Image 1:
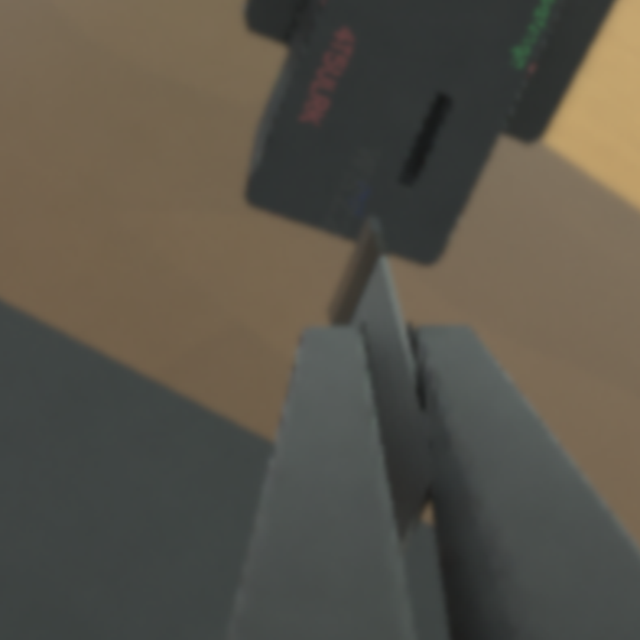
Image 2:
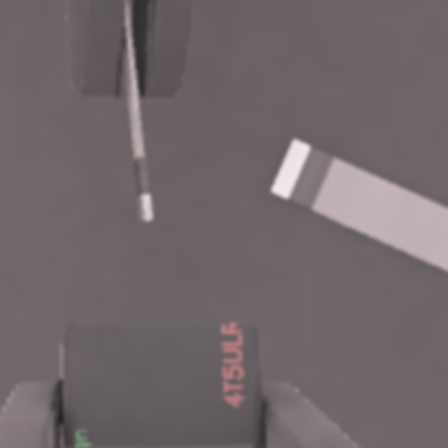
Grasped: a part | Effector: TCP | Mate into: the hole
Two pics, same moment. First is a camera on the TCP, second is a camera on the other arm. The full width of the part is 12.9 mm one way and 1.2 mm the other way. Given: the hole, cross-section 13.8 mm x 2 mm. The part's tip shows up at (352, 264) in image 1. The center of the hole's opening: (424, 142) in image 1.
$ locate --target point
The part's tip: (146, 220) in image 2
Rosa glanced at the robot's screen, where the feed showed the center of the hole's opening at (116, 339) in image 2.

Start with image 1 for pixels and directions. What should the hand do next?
Tilt the part's rear end 8 deg left and 7 deg farther from the camera, pivoting on its tip. Move the part 7.8 mm right and 5.4 mm closer to the camera. Then slide it straight in.

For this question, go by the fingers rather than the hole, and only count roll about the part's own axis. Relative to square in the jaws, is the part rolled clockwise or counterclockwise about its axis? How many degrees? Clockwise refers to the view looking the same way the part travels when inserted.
22 deg clockwise
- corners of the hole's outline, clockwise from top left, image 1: (437, 93), (453, 99), (411, 189), (396, 184)
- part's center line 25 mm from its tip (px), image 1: (376, 376)
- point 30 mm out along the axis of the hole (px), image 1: (421, 279)
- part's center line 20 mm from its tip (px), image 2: (132, 97)
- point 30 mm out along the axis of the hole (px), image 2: (112, 147)
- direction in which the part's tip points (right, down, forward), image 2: [0.11, 0.99, -0.01]
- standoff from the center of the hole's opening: 19.7 mm
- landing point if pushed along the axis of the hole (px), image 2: (148, 342)
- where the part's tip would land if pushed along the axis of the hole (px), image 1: (359, 176)

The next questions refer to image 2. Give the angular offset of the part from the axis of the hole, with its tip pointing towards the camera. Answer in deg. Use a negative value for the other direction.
-9

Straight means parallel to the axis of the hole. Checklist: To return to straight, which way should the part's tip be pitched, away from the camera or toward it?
The tip should be pitched 9° toward the camera.
